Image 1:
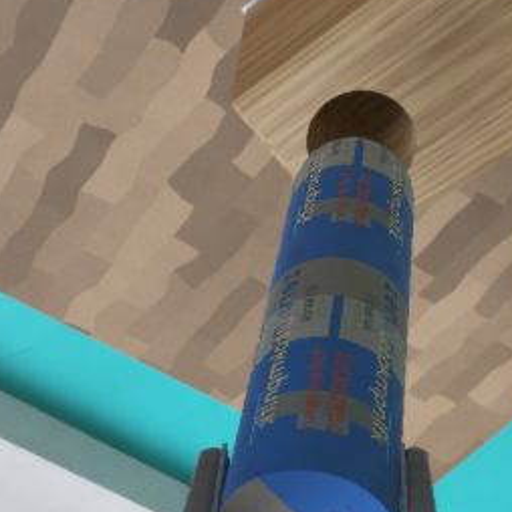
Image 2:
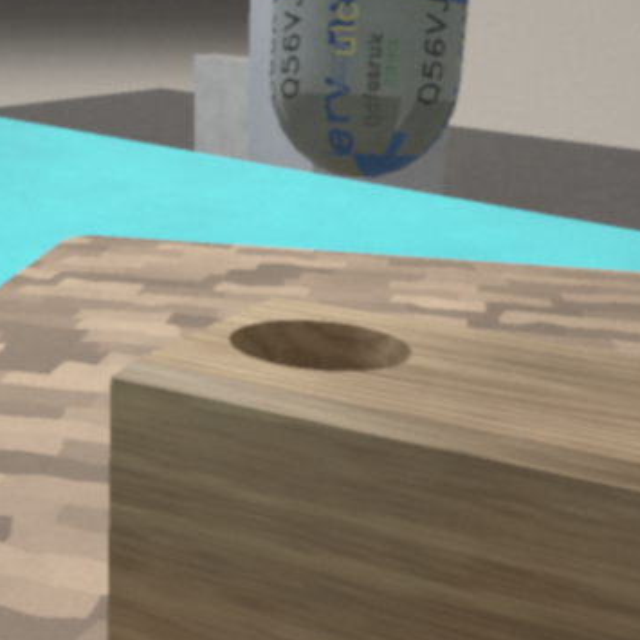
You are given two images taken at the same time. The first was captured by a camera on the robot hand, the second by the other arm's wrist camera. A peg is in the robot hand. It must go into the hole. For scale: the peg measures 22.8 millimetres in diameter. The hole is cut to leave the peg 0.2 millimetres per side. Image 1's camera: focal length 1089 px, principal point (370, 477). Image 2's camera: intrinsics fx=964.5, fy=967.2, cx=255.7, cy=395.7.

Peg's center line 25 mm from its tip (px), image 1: (347, 238)
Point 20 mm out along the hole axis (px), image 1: (362, 191)

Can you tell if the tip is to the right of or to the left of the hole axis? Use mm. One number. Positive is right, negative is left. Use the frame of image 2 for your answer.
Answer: 2.8

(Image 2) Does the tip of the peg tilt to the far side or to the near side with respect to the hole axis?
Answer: Near side
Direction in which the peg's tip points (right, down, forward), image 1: [0.05, -0.67, 0.74]
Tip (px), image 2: (357, 176)

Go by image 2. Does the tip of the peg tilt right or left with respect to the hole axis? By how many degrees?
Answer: Right, 1°
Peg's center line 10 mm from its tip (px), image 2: (363, 91)
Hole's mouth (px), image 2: (320, 343)

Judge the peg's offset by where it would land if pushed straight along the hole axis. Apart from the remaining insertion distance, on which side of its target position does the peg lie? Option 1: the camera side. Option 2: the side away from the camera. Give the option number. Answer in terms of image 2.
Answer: 2

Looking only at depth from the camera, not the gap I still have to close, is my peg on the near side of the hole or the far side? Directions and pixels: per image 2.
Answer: It's on the far side.
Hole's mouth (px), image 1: (361, 143)
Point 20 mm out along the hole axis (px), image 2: (334, 183)
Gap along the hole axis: 20.6 mm
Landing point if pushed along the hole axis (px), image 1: (355, 124)
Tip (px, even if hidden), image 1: (356, 173)
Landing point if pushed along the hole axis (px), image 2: (342, 338)
